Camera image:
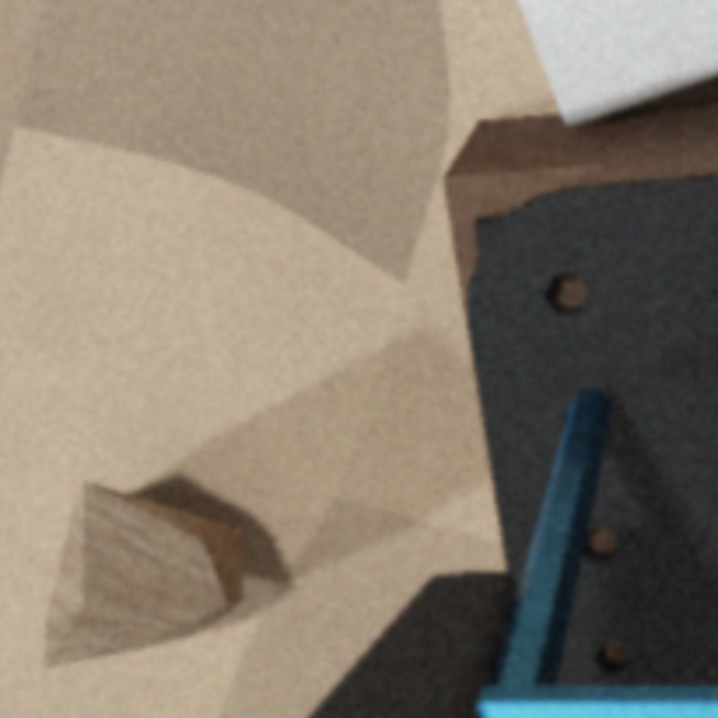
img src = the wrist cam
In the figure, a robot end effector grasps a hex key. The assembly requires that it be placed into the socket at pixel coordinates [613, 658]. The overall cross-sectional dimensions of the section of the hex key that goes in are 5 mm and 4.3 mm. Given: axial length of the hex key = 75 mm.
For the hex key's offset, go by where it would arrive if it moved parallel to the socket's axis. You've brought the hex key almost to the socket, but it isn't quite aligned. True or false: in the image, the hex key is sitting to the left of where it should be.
True

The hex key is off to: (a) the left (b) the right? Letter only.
a

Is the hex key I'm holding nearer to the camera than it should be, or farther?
It's nearer than it should be.

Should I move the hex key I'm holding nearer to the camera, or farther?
I should move it farther.

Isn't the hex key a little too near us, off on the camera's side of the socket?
Yes

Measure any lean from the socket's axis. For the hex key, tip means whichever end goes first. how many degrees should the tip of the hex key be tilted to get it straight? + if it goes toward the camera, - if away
+2°

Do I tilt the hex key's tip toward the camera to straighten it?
Yes.
